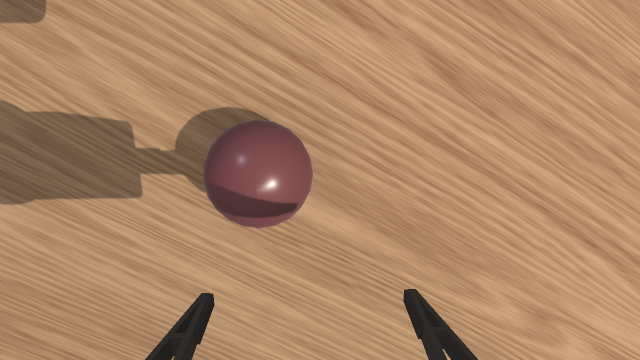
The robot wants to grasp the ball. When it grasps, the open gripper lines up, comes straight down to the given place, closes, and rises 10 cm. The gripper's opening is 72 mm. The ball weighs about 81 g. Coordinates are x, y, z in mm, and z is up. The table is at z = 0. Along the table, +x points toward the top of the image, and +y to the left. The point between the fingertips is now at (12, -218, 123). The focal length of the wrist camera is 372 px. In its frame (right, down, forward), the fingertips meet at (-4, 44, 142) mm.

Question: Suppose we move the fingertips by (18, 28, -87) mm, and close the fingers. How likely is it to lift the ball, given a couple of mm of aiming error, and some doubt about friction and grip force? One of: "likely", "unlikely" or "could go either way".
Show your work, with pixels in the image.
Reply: Open fingertips: (197, 180) and (321, 178)
Their height above the table: 37 mm
Way in: clear.
The fingers overlap it by 27 mm from their tips.
Width at the pads: 62 mm
Once gripped, the pads press on it about 10° from head-on.
Weight: about 81 g
Center of mass: (259, 174), 2 mm horizontally from the middle of where it's gripped
The pads can hold that.
Answer: likely

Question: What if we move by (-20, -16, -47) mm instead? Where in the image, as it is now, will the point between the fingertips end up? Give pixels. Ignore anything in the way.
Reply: (340, 272)
